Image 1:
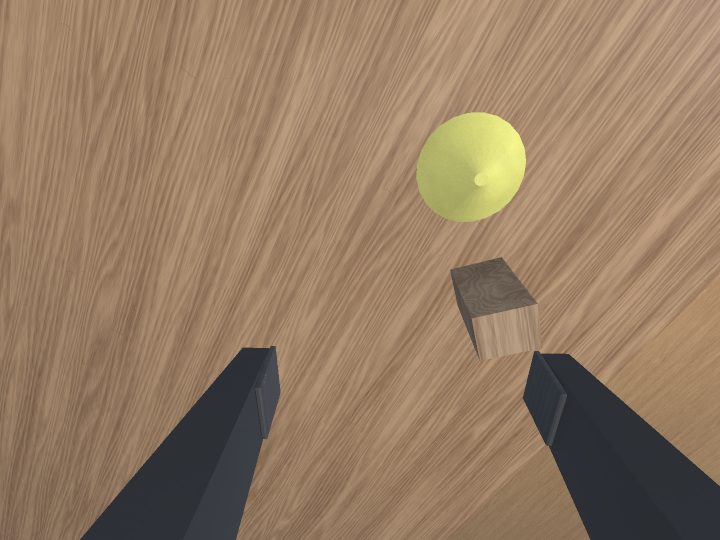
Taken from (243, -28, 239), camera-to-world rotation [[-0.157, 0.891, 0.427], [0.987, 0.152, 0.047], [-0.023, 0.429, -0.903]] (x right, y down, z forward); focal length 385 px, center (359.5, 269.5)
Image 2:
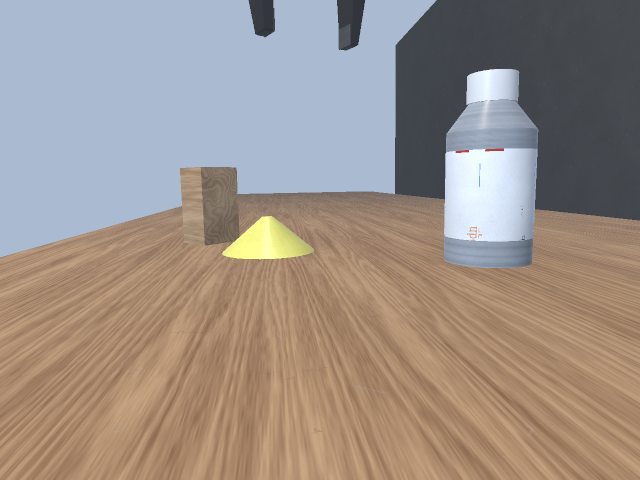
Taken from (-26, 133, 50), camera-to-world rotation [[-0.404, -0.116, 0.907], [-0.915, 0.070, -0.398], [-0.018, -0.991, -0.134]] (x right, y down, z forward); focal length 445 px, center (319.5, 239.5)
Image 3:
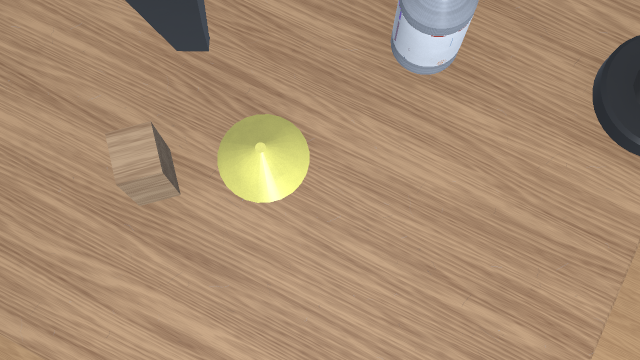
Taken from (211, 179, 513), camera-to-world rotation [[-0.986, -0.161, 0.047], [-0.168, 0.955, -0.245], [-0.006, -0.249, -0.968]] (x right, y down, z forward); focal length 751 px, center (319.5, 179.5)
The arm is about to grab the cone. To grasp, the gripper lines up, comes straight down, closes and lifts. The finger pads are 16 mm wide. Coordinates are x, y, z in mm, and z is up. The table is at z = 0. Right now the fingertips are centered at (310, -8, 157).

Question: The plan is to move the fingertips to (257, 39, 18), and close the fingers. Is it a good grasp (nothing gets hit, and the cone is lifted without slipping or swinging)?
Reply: No

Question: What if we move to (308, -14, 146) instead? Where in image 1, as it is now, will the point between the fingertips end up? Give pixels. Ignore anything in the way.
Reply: (378, 339)

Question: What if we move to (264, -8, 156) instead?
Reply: (444, 206)

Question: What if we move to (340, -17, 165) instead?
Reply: (349, 466)
